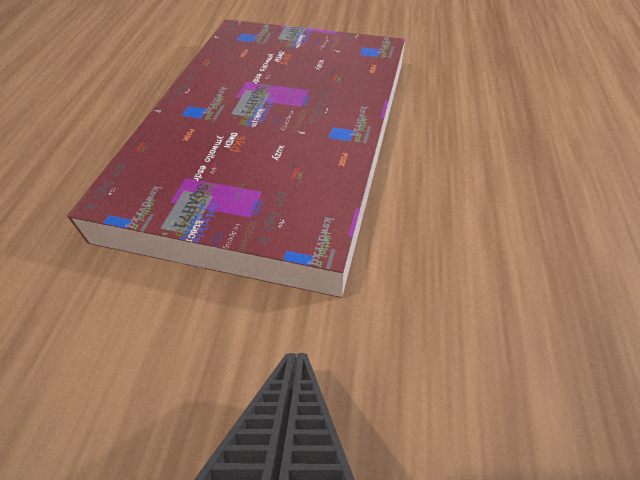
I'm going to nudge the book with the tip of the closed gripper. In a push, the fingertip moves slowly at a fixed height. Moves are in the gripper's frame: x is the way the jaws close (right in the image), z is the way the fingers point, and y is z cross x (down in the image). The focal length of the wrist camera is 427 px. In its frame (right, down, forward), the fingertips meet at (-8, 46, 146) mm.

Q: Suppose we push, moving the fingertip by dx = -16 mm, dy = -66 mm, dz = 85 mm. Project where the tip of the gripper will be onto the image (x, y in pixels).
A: (274, 160)

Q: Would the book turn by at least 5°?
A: No.
